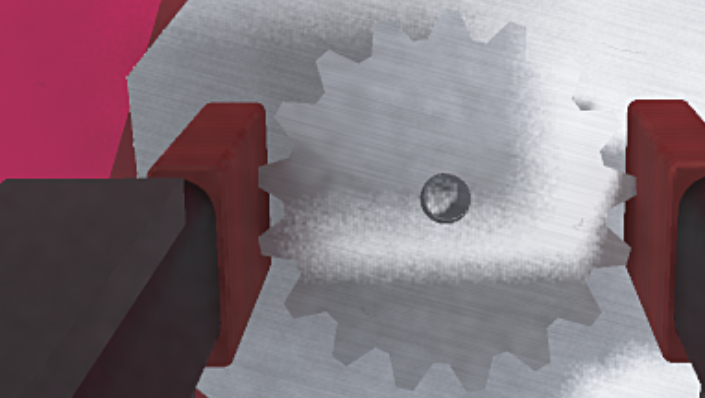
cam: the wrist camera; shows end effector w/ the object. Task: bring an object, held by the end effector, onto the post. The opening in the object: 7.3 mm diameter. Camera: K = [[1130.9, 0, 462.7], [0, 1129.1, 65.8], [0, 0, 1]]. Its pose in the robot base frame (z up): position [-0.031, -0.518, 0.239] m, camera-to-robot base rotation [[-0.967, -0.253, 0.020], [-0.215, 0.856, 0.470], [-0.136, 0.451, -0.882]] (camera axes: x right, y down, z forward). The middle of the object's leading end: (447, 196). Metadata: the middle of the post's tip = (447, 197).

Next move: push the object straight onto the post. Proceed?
Yes. It's lined up and straight, so push it straight on.

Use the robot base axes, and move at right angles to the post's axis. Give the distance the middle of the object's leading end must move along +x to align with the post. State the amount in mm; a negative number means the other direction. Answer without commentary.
-0.1

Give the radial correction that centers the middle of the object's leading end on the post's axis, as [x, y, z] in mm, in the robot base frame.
[-0.1, 0.1, 0.0]

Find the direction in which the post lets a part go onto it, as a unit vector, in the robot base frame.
[0.00, 0.55, -0.84]

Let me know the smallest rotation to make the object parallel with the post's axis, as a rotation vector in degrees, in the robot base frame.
[0, -1, 0]
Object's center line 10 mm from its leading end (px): (445, 198)
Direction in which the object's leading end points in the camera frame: [0.01, 0.10, 1.00]
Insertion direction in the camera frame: [0.00, 0.09, 1.00]
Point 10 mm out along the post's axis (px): (447, 198)
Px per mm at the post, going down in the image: 6.4

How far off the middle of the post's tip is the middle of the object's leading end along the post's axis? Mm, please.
Hard to tell from nearly end-on: roughly 0 to 11 mm. A side view would settle it.
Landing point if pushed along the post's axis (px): (447, 196)
